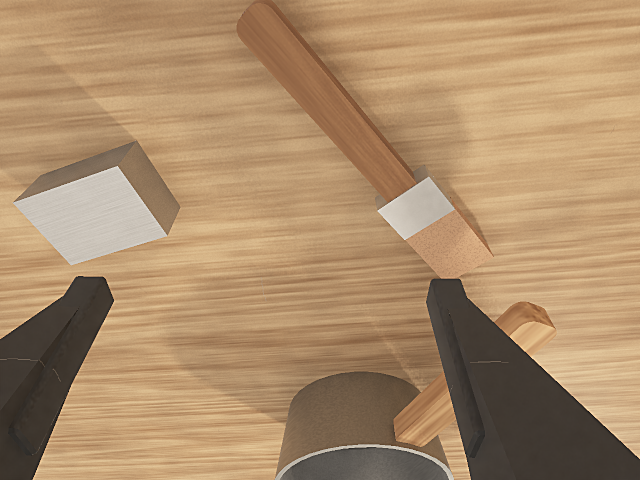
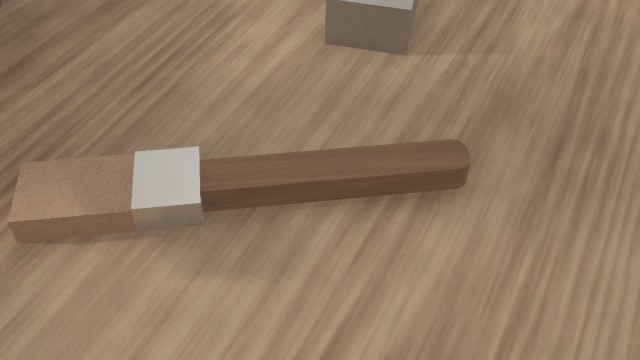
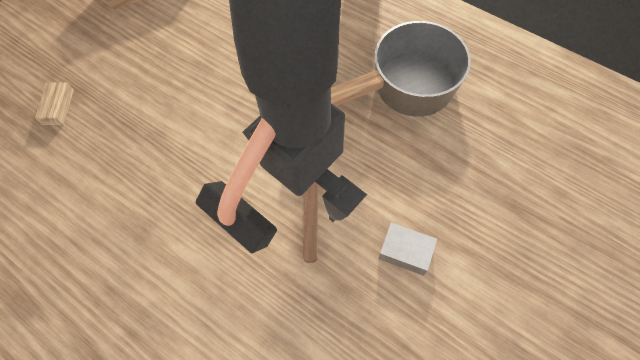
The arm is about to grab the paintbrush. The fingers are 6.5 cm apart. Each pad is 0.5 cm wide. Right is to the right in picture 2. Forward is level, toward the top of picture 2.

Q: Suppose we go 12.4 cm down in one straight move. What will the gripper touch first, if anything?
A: Nothing
